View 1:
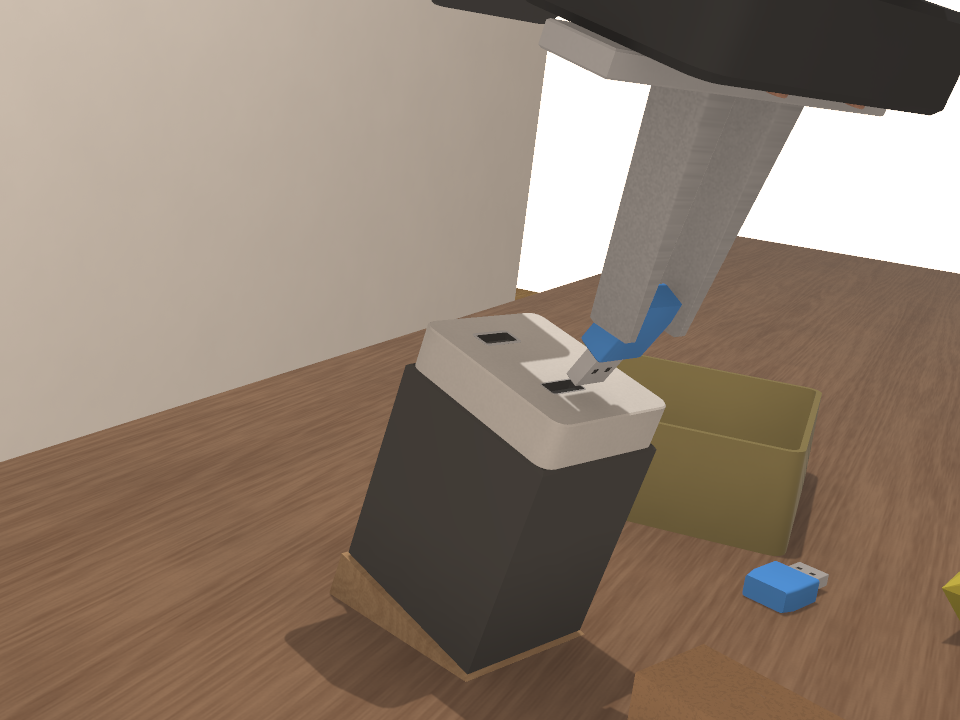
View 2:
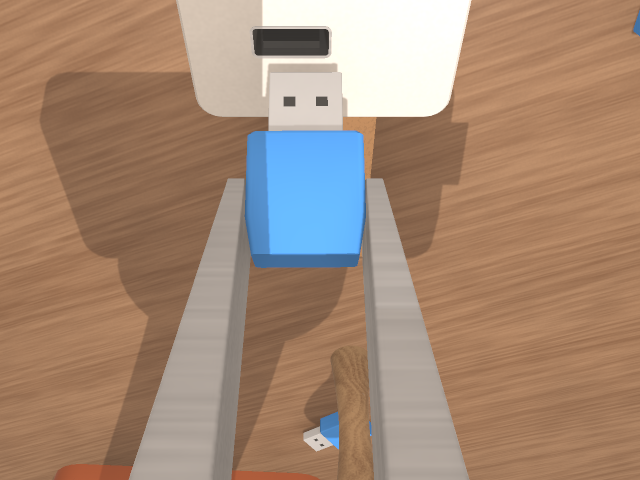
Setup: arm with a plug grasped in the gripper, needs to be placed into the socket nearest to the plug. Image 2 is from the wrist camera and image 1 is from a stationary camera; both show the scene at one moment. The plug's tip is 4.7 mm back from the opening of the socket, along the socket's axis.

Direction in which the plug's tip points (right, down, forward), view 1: [-0.50, 0.65, 0.57]
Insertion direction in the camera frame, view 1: [-0.29, 0.87, 0.40]
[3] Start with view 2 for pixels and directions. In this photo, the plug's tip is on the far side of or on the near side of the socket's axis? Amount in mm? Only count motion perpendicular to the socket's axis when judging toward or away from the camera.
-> Far side, 4 mm
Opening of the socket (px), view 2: [291, 42]
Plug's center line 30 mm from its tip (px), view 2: [305, 248]
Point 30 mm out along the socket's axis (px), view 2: [284, 169]
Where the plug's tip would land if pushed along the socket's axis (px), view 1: [579, 392]
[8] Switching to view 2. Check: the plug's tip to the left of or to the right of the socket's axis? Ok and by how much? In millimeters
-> Right, 3 mm
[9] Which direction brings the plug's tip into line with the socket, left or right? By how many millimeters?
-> Left, 3 mm
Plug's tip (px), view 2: [305, 78]
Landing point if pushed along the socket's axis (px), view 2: [306, 62]
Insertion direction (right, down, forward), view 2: [0.00, -0.79, 0.62]
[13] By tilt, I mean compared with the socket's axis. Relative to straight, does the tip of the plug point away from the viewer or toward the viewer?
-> toward
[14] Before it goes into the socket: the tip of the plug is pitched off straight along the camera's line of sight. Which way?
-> Toward the lens
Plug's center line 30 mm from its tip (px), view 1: [650, 301]
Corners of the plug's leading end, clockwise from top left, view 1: [565, 373], [594, 369], [603, 382], [574, 386]
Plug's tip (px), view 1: [584, 377]
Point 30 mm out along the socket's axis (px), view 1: [600, 286]
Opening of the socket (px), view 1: [563, 386]
